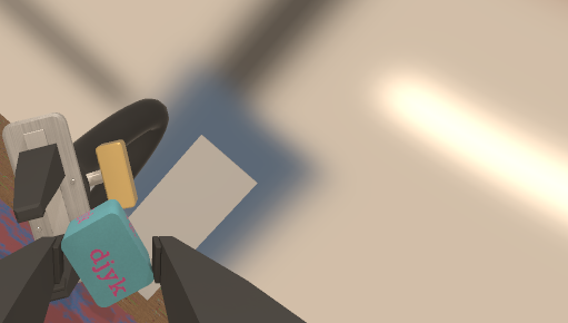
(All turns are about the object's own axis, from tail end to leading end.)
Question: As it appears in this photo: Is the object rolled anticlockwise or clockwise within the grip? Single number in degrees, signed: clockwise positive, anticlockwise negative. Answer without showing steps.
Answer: -29.7
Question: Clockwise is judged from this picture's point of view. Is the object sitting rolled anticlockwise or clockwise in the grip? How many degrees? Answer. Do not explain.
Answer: Anticlockwise, 29.7°
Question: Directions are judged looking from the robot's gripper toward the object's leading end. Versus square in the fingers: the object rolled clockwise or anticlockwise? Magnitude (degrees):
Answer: Anticlockwise, 29.7°
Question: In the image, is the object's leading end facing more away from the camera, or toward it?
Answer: Away
